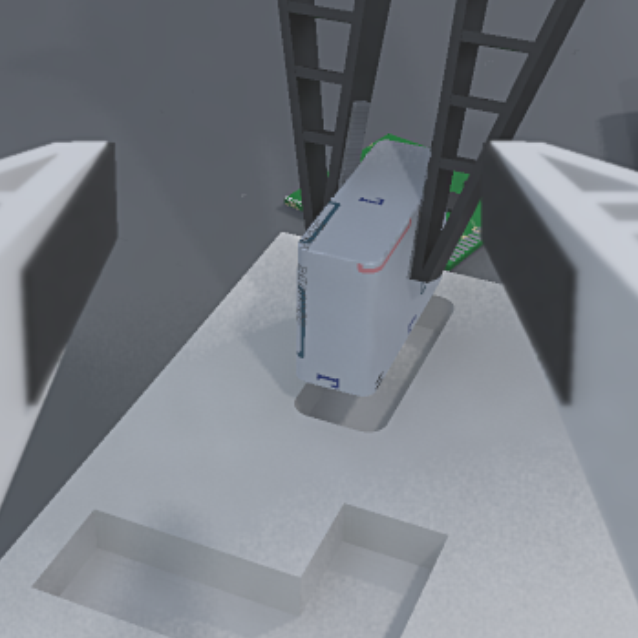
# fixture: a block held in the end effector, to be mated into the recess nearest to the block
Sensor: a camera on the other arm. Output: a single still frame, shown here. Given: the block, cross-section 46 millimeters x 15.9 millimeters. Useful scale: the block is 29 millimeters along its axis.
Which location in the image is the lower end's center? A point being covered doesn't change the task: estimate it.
(372, 323)
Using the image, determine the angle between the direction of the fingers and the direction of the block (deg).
24.9 degrees
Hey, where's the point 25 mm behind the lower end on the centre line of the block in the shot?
(377, 216)
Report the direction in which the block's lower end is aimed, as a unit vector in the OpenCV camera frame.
[-0.01, 0.88, 0.48]
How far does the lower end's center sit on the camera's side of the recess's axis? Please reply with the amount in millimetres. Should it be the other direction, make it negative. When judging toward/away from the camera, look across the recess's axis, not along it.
0.5
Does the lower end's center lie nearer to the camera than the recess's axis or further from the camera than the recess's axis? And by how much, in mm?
nearer, 0.5 mm
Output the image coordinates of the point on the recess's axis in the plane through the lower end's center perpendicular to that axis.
(380, 322)
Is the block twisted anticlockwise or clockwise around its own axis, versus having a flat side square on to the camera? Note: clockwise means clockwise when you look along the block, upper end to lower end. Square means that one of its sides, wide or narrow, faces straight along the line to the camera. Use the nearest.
clockwise
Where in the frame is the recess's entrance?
(378, 352)
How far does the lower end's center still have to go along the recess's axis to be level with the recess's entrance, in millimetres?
7.4 mm
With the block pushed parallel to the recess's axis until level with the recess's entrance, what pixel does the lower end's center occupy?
(371, 353)
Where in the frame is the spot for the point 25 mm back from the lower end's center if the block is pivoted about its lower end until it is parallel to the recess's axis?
(377, 216)
